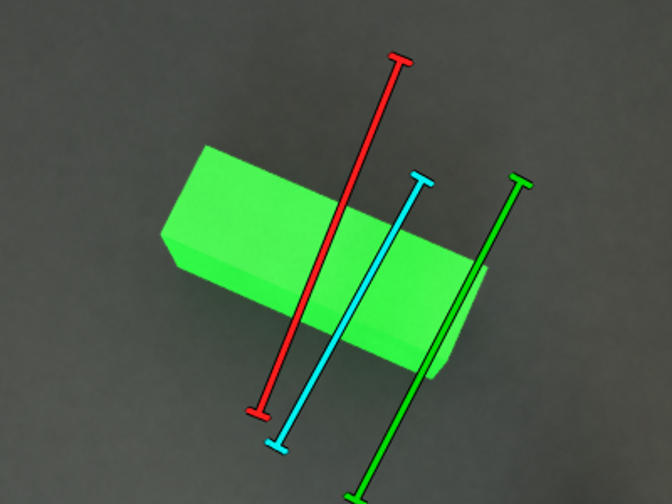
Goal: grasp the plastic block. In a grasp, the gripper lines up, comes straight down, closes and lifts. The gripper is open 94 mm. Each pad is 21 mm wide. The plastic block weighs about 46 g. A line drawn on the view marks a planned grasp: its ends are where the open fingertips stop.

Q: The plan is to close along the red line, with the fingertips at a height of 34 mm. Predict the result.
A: The fingers miss it, and close on air.
